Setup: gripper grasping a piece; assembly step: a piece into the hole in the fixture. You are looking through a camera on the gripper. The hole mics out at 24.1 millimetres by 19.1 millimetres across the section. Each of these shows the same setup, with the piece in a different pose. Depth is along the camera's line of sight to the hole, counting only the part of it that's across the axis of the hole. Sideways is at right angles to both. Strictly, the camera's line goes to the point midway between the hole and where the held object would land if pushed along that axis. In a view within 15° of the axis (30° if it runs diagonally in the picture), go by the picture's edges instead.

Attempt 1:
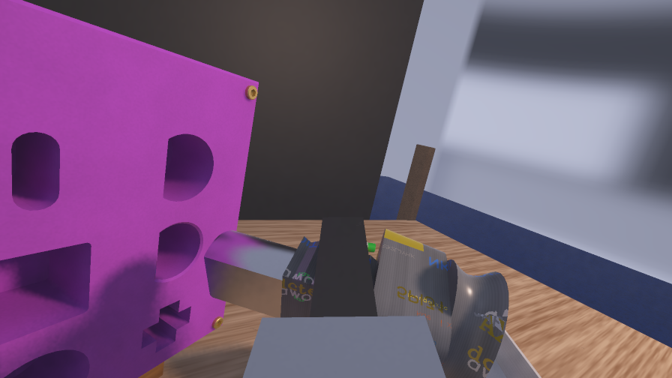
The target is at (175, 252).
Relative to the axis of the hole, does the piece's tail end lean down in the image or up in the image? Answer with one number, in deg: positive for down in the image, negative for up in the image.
-10
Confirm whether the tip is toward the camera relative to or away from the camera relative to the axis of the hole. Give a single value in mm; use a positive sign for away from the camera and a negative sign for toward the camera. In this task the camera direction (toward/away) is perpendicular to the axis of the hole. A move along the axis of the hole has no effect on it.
-11.6
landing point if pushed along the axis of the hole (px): (161, 232)

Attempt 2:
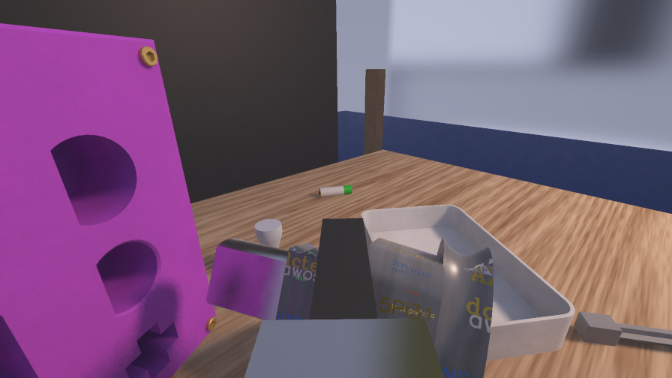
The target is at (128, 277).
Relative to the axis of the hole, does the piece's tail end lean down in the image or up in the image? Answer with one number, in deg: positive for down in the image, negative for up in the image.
3
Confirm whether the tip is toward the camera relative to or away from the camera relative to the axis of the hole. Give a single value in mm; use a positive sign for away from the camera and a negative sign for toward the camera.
9.8
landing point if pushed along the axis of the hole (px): (160, 258)

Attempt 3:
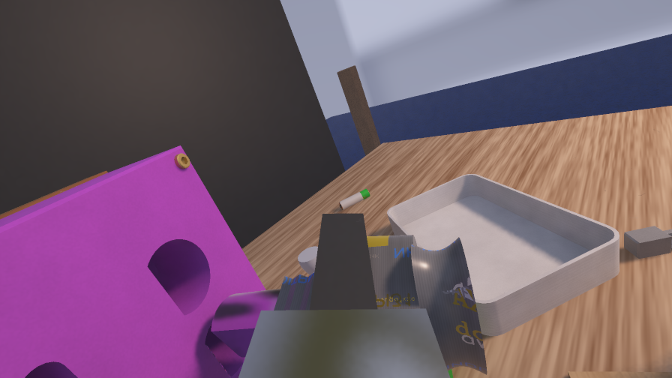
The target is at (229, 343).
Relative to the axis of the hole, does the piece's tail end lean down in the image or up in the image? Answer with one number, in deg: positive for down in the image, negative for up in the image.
2
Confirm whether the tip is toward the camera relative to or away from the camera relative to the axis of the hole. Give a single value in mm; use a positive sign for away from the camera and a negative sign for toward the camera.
-7.8
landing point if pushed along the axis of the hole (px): (216, 329)

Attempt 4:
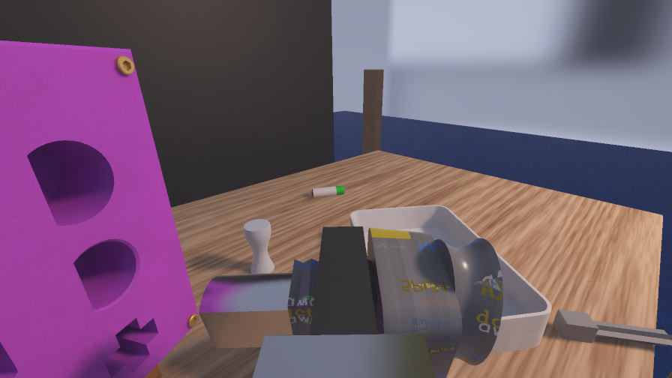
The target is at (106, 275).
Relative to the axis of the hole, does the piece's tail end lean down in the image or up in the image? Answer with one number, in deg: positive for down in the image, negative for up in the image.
-13
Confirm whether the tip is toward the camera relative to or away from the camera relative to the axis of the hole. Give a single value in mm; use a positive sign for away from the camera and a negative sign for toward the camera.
3.5
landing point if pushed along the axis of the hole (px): (109, 287)

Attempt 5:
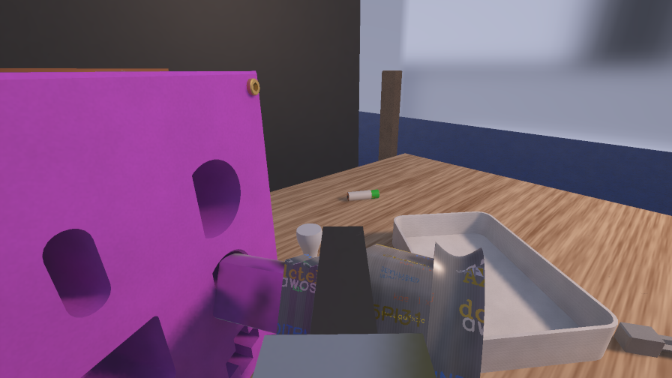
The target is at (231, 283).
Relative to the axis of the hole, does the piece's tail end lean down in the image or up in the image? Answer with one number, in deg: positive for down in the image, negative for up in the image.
-1
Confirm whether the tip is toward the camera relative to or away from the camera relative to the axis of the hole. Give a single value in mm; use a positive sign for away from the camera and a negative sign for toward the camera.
-2.7
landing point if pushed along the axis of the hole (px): (226, 284)
